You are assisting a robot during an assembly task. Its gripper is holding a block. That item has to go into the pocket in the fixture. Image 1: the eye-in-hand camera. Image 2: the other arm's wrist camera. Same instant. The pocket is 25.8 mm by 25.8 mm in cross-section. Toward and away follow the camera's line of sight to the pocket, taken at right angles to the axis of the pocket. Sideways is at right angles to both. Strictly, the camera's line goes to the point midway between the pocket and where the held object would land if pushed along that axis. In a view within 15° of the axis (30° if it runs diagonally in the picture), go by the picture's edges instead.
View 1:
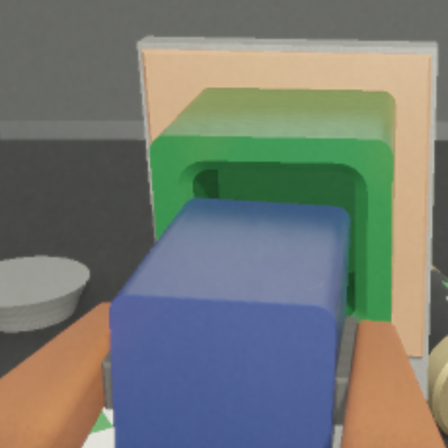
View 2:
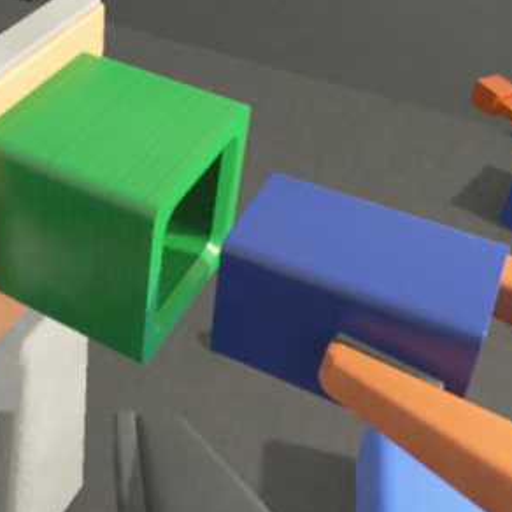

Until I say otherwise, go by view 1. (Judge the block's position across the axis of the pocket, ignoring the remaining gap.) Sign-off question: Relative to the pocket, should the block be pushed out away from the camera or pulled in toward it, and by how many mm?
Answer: In toward the camera, 1.2 mm
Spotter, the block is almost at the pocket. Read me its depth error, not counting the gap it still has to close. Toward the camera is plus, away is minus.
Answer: -1.2 mm
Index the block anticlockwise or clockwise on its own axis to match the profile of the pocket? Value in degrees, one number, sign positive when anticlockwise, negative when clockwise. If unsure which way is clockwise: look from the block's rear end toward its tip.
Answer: +3
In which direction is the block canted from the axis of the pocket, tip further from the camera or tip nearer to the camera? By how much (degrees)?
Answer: 3° further
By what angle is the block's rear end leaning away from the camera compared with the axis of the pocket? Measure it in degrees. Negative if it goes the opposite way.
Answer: -3
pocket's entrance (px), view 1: (274, 251)
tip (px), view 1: (265, 280)
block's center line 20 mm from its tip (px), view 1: (246, 333)
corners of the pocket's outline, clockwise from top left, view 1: (188, 172), (354, 175), (355, 325), (199, 322)
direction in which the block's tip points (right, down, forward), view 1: [-0.02, -0.34, 0.94]
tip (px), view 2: (242, 259)
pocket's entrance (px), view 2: (197, 234)
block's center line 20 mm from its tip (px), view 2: (355, 301)
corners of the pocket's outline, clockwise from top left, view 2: (234, 142), (219, 245), (159, 328), (170, 219)
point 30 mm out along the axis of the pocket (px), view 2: (361, 302)
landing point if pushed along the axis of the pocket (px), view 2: (196, 239)
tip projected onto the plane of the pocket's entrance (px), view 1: (273, 258)
